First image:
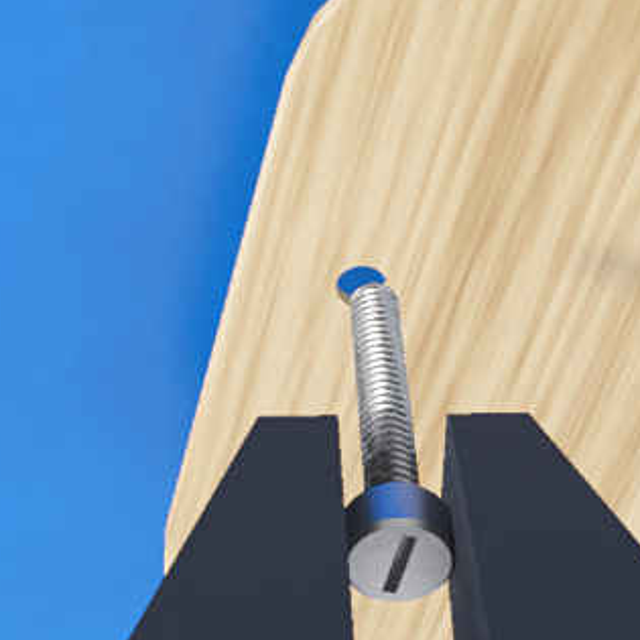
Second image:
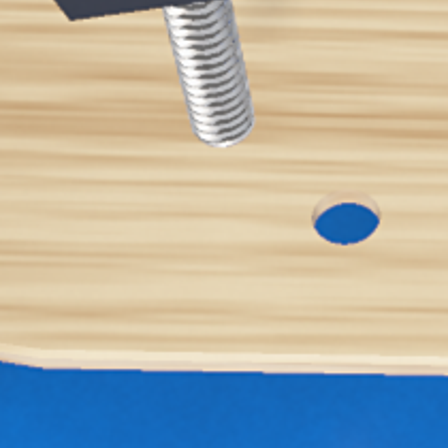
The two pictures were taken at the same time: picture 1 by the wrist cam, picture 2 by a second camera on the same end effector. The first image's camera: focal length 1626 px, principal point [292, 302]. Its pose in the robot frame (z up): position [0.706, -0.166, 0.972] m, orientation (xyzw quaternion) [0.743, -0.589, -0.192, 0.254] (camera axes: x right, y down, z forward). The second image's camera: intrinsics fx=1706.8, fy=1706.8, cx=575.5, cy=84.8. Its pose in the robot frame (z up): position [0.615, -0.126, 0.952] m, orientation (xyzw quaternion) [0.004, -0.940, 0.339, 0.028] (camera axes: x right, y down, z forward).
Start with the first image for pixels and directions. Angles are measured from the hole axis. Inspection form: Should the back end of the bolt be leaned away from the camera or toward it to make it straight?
The back end should be leaned 2.0° away from the camera.
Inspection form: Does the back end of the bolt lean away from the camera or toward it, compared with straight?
The back end leans 2.0° toward the camera.
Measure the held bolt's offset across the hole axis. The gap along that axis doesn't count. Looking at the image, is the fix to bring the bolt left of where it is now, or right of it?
The fix is to bring it left.
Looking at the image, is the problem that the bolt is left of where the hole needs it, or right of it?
It's right of it.
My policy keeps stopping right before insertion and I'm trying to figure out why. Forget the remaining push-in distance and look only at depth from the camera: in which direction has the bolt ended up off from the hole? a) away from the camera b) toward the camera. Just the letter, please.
b
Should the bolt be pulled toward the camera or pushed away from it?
pushed
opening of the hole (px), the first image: [361, 286]
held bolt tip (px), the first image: [374, 302]
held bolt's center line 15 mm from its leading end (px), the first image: [385, 420]
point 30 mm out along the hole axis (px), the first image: [380, 528]
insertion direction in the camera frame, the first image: [-0.01, -0.60, 0.80]
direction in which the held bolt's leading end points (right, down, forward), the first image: [-0.01, -0.58, 0.82]
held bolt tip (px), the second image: [224, 124]
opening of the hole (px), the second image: [346, 216]
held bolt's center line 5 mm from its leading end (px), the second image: [212, 72]
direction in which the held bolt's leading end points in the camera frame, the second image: [-0.02, 0.63, 0.77]
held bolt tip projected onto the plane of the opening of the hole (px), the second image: [241, 230]
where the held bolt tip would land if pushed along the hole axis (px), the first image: [366, 221]
